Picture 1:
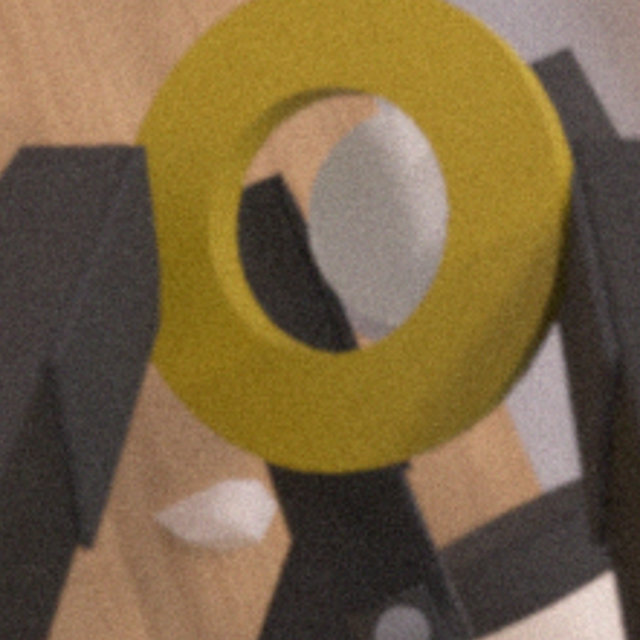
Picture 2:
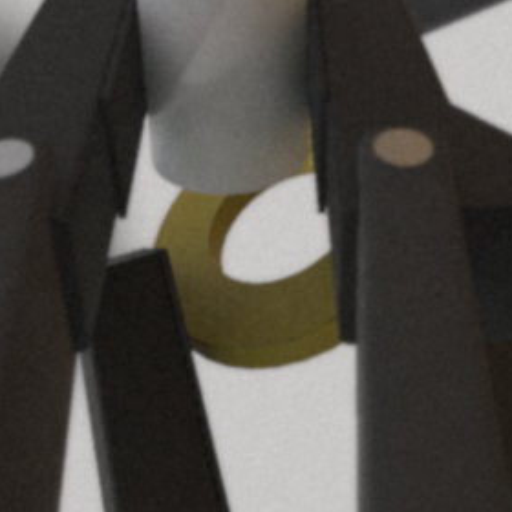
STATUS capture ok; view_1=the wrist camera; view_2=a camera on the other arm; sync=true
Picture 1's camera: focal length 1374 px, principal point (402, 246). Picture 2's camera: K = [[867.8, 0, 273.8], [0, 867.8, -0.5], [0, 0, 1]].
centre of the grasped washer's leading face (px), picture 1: (347, 224)
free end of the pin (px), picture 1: (419, 217)
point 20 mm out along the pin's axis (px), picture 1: (424, 194)
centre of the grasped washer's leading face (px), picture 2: (280, 213)
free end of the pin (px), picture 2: (230, 150)
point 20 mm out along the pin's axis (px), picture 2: (236, 284)
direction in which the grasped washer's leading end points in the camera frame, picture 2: [-0.41, -0.77, -0.48]
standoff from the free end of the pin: 10 mm
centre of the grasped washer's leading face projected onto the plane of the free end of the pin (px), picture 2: (279, 144)
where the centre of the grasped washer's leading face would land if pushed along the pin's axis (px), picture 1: (351, 233)

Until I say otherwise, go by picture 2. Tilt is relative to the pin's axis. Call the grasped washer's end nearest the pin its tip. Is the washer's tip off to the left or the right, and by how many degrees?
The left, 23°

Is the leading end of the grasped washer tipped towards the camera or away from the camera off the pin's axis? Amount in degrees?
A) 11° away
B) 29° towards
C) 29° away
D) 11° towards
D

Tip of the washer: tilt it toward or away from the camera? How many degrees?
Away, 11°

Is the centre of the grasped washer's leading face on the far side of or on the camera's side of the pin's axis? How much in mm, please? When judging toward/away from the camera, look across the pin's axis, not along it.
1 mm to the far side

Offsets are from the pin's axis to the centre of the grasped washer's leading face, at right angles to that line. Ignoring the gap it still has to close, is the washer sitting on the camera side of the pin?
No
